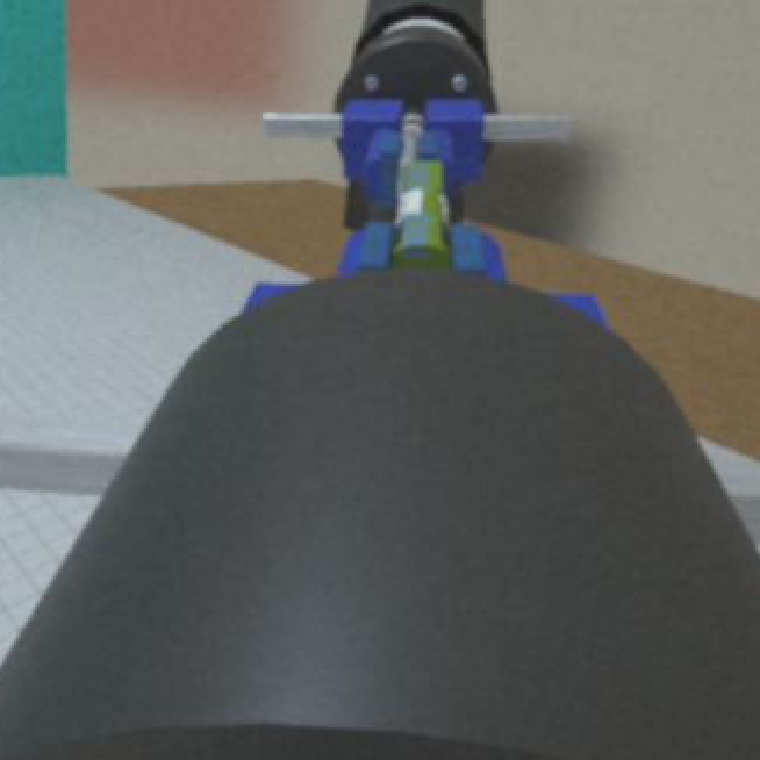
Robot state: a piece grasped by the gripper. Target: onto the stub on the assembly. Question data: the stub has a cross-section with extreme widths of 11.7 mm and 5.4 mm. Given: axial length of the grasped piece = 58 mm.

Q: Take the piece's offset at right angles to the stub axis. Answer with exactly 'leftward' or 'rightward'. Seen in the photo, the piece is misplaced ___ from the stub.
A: rightward
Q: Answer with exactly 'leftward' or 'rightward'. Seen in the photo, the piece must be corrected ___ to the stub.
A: leftward
